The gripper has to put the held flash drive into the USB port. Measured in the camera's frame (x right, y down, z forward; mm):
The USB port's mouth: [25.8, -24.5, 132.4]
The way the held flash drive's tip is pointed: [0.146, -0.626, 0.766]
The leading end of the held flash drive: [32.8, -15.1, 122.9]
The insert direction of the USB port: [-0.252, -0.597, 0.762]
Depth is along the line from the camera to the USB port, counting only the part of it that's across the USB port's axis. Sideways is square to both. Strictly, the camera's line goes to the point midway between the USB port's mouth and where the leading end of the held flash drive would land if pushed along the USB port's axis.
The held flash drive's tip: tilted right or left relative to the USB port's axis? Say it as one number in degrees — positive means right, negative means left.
18
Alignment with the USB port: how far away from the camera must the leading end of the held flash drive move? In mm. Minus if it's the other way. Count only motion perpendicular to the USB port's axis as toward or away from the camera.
-3.4
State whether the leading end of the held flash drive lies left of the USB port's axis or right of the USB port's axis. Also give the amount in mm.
1.5 mm right
